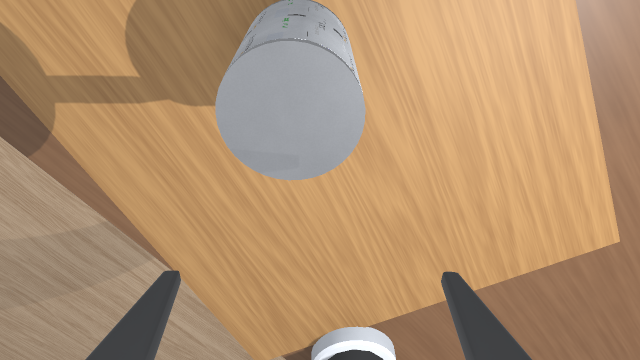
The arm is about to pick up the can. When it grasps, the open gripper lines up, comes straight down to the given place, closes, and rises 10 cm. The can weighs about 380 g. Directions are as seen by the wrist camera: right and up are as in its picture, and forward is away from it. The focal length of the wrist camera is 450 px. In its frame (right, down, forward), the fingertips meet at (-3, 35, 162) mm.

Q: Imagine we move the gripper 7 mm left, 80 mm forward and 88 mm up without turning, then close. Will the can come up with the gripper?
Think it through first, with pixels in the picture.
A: Open fingertips: (214, 79) and (389, 81)
Their height above the table: 82 mm
Way in: clear.
The fingers overlap it by 28 mm from their tips.
Width at the pads: 72 mm
Once gripped, the pads press on it about 10° from head-on.
Weight: about 380 g
Center of mass: (294, 79), 9 mm horizontally from the middle of where it's gripped
The pads can hold that.
Answer: Yes
